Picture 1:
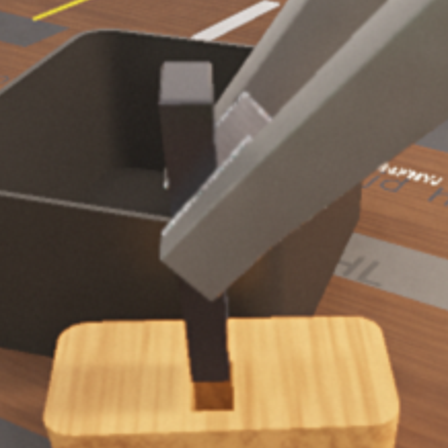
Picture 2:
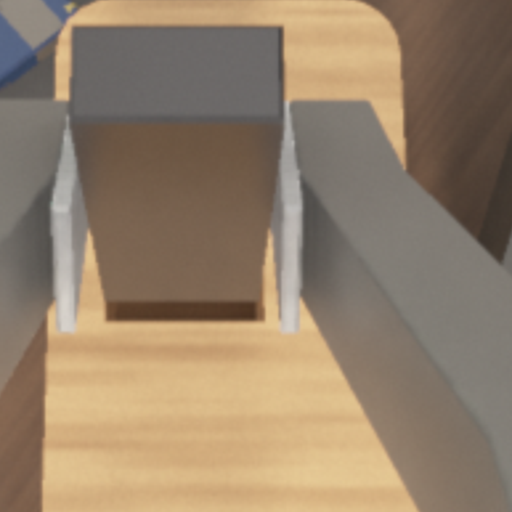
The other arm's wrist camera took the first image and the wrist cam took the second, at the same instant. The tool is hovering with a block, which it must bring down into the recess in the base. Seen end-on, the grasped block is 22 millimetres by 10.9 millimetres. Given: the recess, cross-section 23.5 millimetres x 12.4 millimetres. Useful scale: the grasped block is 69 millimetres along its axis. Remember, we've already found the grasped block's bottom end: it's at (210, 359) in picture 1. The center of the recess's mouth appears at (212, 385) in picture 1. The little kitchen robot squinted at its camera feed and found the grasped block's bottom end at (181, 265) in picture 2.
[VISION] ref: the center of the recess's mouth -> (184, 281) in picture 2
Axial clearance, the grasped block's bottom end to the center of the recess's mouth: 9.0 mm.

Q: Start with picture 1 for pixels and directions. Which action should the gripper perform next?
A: It's lined up and straight, so push it straight in.
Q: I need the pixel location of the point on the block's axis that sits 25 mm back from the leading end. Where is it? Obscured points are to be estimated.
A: (203, 276)
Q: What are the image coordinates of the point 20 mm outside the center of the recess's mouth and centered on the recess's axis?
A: (207, 324)
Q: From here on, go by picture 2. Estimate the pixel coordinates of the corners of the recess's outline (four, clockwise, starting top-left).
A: (106, 241), (263, 241), (264, 322), (104, 322)
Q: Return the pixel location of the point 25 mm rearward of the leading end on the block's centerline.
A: (180, 209)
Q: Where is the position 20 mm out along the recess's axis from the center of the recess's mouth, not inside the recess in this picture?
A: (183, 241)
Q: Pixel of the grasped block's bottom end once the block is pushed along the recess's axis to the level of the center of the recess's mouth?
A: (182, 282)
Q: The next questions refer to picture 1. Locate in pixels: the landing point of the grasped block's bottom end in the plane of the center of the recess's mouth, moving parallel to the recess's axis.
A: (212, 386)
